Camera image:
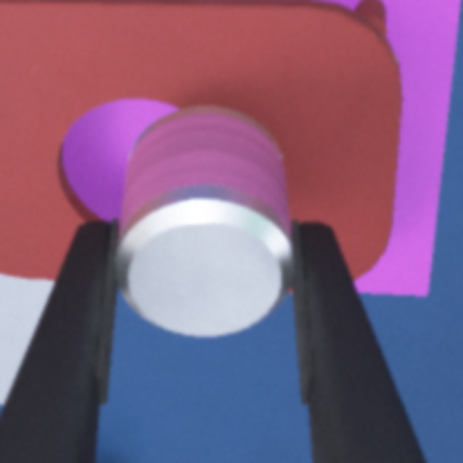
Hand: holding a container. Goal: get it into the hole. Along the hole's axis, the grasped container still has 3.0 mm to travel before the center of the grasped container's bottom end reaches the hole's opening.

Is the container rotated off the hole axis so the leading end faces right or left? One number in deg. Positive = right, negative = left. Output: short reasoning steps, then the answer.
Leading end at (205, 165)
20 mm back along its center line: (205, 242)
If it were straight, that would be at (188, 239)
The difference has a component of 17.2 px right
At about 6.72 px/mm, that's 17.2 / 6.72 = 2.6 mm
Its rear end leans asin(2.6 / 20) = 7° that way, so its leading end points left
=> -7
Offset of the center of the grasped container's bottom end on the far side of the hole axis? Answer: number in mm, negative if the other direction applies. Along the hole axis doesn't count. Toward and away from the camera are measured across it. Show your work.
Leading end at (205, 165), hole at (145, 177)
Gap along the axis ≈ 3.0 mm
Pushed straight in, it lands at (207, 155)
Its miss has a component of 37.8 px closer to the camera
Scale that way ≈ 4.82 px/mm
Offset = 37.8 / 4.82 = 7.8 mm
=> -7.8
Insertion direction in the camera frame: [0.11, -0.56, 0.82]
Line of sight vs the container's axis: 35°
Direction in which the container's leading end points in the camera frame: [-0.02, -0.58, 0.81]
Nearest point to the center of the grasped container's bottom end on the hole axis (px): (142, 187)
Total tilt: 7°
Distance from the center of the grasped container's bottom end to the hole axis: 12.1 mm
